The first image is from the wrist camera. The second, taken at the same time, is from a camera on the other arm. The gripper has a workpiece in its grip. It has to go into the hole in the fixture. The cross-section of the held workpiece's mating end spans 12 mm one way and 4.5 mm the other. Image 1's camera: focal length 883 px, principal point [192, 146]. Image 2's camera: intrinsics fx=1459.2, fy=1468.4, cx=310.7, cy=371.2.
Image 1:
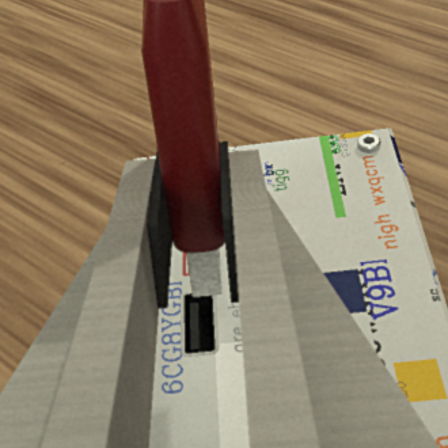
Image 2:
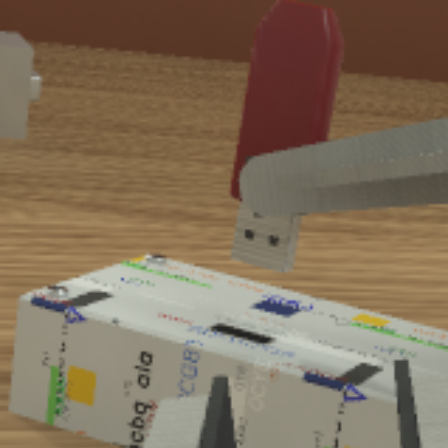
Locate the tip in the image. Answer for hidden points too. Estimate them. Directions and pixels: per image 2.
[261, 264]
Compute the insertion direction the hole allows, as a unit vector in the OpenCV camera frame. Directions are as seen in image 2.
[-0.15, 0.94, 0.31]
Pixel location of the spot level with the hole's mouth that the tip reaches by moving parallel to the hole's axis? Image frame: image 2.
[252, 332]
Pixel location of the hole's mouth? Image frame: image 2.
[241, 334]
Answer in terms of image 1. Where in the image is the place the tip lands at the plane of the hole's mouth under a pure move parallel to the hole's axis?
[217, 324]
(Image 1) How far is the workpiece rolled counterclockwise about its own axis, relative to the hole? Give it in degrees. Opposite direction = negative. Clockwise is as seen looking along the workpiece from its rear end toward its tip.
0
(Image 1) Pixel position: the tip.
[206, 266]
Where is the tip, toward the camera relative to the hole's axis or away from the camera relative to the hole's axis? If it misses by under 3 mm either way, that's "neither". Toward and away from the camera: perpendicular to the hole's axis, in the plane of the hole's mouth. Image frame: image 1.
neither
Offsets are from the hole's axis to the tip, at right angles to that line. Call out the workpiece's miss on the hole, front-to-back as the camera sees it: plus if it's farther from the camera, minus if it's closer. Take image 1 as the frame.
-1.2 mm
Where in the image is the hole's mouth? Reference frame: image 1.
[199, 321]
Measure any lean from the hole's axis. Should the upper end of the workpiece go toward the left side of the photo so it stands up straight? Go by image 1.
Yes
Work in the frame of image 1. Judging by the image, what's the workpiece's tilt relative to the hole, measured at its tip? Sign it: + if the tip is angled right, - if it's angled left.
-2°
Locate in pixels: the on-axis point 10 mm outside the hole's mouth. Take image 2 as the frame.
[248, 285]
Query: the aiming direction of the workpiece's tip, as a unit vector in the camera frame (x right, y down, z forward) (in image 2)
[-0.17, 0.95, 0.28]
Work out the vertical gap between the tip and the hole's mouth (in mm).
14.1 mm
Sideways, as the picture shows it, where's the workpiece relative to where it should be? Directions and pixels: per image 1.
Too far right
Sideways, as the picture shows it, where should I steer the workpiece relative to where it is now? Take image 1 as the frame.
Further left
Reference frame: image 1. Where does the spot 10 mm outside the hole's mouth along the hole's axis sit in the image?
[190, 281]
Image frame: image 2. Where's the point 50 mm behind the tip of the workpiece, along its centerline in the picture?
[305, 7]
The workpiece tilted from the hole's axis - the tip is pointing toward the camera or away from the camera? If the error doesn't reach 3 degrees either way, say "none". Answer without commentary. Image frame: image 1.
none
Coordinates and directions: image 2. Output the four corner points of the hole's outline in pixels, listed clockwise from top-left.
[208, 329], [219, 324], [274, 339], [264, 344]
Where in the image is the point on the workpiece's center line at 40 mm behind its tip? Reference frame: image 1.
[177, 52]
